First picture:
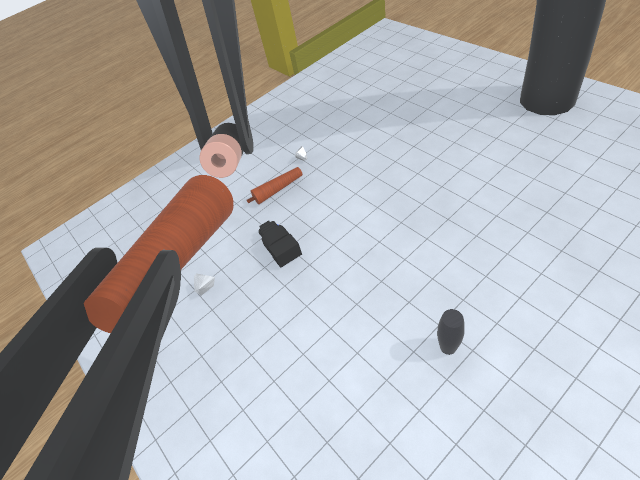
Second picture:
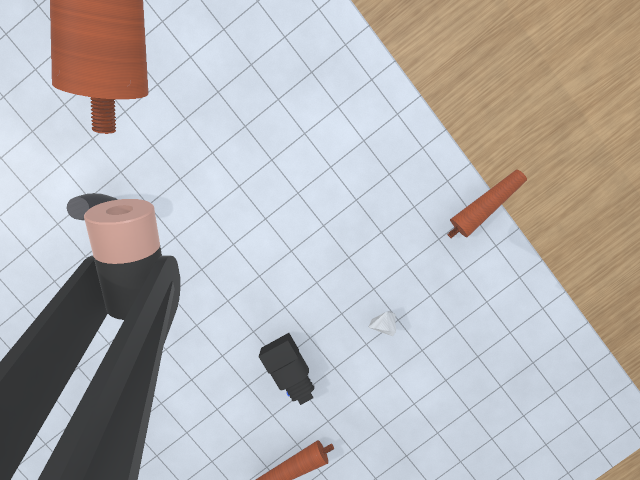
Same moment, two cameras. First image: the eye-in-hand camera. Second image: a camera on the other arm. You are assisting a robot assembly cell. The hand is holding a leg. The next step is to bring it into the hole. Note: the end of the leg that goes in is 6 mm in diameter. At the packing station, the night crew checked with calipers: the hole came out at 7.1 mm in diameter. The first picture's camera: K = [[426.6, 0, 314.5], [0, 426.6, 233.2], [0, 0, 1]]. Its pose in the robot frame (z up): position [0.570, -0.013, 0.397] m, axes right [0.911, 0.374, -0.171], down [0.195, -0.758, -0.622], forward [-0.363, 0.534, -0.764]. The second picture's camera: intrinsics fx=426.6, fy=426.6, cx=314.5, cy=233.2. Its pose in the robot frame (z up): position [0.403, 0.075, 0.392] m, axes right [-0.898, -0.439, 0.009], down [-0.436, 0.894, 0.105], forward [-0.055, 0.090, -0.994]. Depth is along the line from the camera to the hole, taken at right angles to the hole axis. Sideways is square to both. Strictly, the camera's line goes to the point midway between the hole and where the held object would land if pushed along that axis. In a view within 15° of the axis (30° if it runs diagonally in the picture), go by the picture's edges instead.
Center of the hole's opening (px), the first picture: (218, 160)
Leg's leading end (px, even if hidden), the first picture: (217, 188)
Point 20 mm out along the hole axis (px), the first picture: (209, 177)
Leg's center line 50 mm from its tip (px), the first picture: (163, 250)
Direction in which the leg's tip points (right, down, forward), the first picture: [0.18, -0.51, 0.84]
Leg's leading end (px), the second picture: (104, 130)
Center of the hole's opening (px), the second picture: (119, 209)
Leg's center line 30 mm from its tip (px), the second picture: (98, 6)
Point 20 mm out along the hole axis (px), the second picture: (105, 138)
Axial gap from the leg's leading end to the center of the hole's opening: 20.8 mm
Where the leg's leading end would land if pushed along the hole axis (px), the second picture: (118, 202)
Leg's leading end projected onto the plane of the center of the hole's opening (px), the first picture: (226, 170)

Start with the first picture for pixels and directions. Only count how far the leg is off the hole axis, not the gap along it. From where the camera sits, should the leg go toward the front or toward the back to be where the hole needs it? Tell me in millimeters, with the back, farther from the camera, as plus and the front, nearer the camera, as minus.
-2.4 mm

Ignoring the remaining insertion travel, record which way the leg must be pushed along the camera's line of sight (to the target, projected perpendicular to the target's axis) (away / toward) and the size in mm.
Toward, 2.4 mm

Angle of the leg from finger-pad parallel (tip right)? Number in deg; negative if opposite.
9.7

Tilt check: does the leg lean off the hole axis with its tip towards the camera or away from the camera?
Towards

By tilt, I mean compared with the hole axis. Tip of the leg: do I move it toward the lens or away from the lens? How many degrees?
Away from the lens, 5.2°

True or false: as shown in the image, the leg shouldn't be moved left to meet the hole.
False

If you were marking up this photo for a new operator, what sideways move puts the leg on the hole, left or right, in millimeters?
Left, 5.4 mm

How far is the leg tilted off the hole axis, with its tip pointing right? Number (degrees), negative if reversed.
8.2

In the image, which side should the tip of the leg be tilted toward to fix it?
Left
